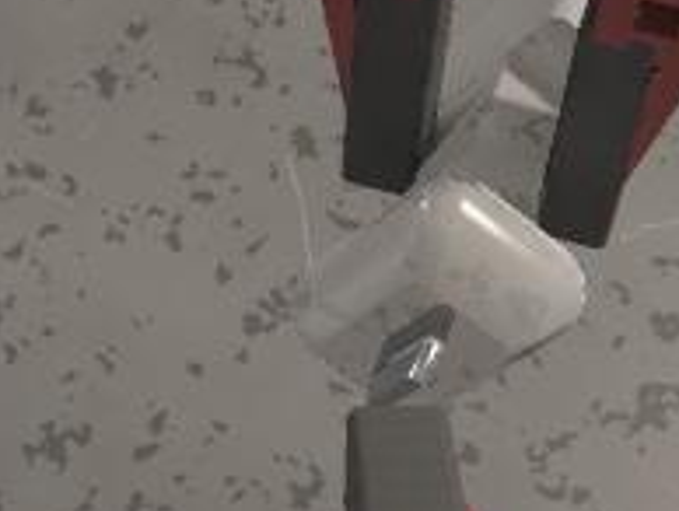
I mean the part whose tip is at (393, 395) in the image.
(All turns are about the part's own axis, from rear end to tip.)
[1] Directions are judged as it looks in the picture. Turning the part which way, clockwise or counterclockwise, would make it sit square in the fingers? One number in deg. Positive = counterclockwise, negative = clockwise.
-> 31.8
